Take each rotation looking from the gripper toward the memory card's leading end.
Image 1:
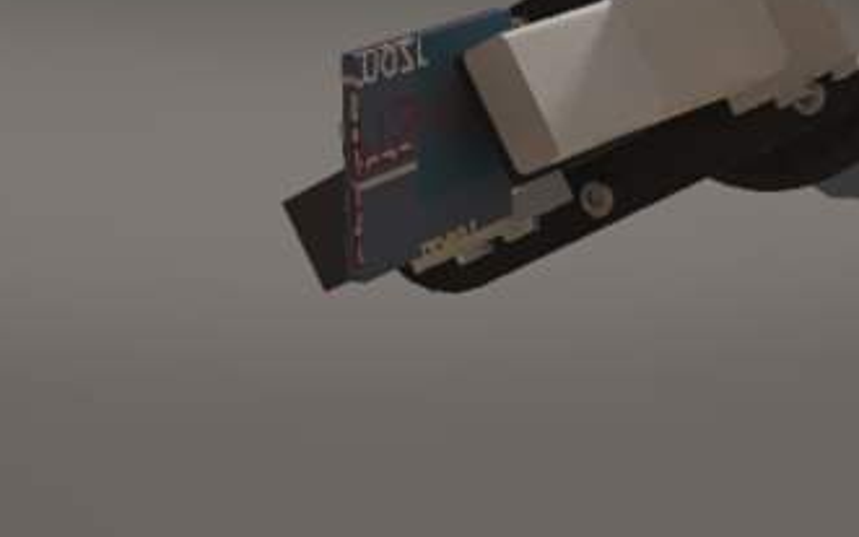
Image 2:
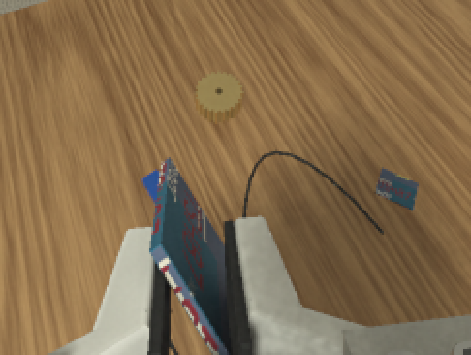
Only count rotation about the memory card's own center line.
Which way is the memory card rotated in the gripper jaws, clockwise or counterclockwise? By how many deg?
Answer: 30° counterclockwise
